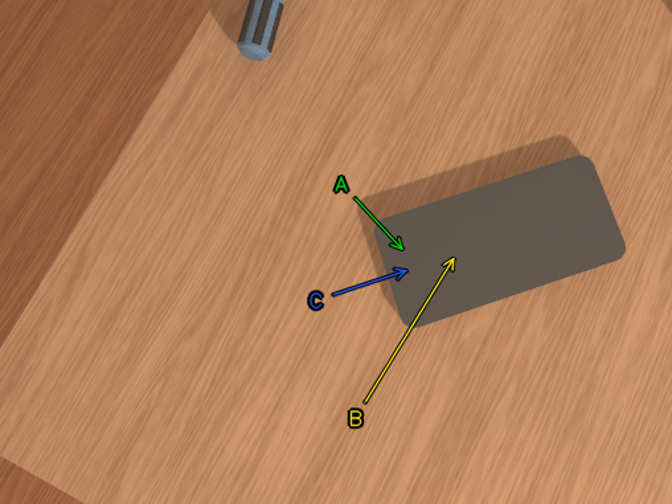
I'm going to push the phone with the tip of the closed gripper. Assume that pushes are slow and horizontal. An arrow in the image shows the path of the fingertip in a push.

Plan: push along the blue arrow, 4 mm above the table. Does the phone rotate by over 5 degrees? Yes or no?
No
